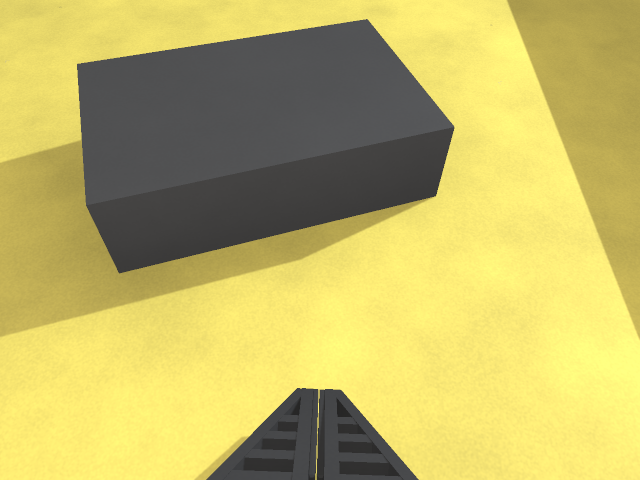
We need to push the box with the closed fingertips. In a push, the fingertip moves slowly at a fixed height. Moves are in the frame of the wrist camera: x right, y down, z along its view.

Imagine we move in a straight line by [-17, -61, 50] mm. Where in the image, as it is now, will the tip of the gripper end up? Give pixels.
[268, 174]

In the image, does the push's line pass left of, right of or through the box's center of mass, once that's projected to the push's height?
Through it

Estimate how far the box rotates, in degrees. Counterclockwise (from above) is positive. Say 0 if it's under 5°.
0

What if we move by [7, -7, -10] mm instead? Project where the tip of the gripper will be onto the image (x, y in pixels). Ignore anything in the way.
[352, 386]
